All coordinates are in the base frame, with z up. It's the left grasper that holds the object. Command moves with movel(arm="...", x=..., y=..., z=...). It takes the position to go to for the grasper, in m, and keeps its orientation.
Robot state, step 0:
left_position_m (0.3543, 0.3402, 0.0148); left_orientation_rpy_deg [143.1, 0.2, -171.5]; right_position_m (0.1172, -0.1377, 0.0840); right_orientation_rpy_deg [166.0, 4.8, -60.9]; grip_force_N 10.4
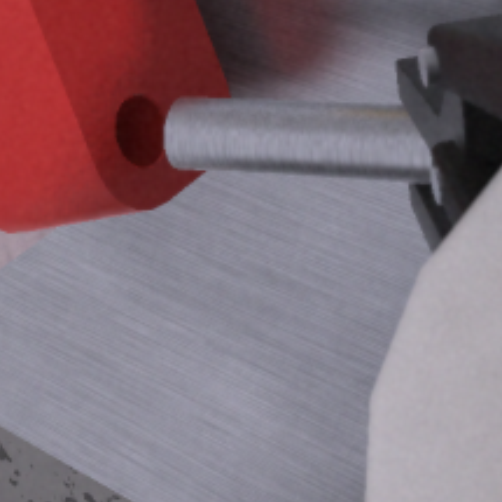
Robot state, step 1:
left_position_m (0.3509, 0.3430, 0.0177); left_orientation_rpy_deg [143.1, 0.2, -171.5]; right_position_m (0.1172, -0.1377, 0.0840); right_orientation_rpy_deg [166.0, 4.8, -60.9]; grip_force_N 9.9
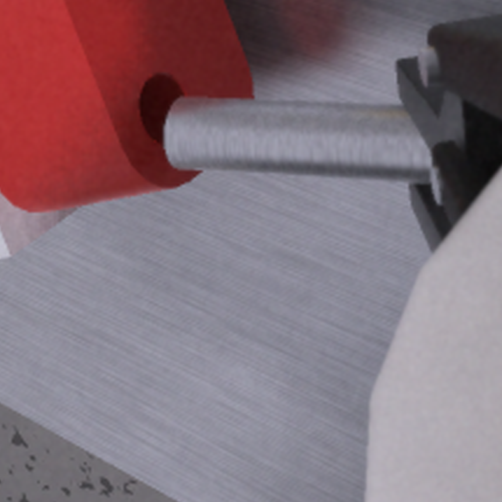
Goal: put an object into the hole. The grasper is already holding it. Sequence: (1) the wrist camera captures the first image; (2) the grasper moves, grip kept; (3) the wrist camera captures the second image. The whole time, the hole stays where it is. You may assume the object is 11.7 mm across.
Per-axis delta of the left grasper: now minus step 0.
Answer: (-0.0034, 0.0028, 0.0029)

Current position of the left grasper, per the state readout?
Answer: (0.3509, 0.3430, 0.0177)
